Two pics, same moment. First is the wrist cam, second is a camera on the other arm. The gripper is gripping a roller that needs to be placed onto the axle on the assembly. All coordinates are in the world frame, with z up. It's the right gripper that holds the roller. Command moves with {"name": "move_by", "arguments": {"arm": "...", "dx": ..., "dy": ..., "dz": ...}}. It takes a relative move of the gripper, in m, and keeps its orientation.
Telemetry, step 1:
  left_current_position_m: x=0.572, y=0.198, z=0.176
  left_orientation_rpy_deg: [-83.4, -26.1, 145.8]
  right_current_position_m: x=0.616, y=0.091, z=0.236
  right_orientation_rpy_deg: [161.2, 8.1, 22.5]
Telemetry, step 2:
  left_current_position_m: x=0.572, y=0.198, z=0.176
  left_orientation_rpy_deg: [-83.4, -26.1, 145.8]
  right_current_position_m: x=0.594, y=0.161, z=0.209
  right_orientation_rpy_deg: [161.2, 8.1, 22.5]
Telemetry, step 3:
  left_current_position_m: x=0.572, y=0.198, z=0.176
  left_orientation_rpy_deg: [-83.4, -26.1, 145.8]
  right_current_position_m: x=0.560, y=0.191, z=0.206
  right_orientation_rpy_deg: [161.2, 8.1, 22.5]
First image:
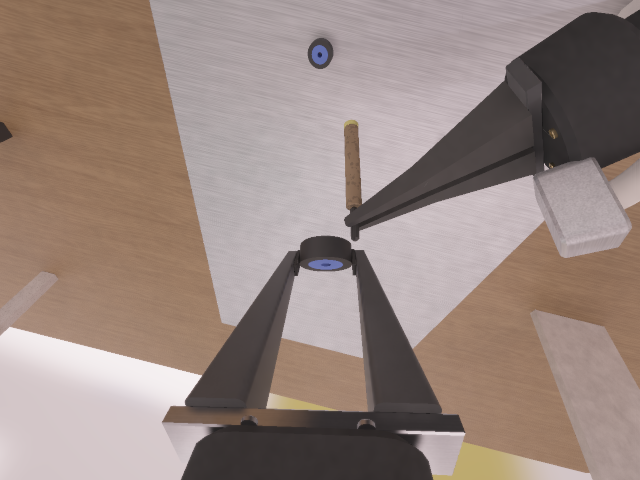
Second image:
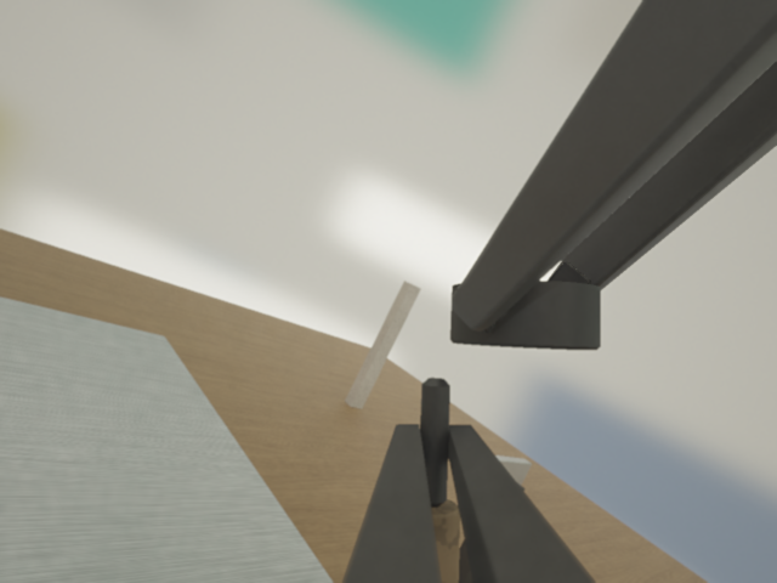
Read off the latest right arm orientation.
[161.2, 8.1, 22.5]
